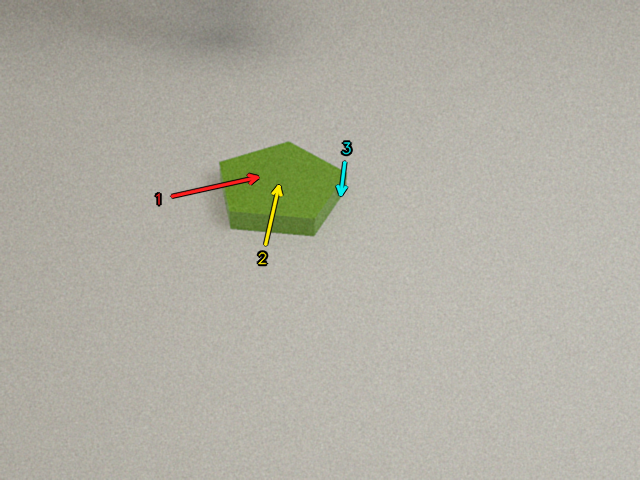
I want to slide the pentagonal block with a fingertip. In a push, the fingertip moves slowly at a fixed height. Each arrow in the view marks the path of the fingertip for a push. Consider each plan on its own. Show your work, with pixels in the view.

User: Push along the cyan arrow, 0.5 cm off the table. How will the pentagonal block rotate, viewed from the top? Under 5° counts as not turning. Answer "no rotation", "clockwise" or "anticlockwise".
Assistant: Center of mass: (280, 188)
Path: (344, 162) to (340, 194)
Looking along the push, its line passes 3.8 cm left of the center of mass.
Pushing on the left turns it clockwise.
Answer: clockwise

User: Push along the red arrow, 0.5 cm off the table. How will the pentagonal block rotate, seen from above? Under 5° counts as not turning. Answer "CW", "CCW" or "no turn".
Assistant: Center of mass: (280, 188)
Path: (172, 196) to (257, 177)
Looking along the push, its line passes 1.8 cm left of the center of mass.
Pushing on the left turns it clockwise.
Answer: CW
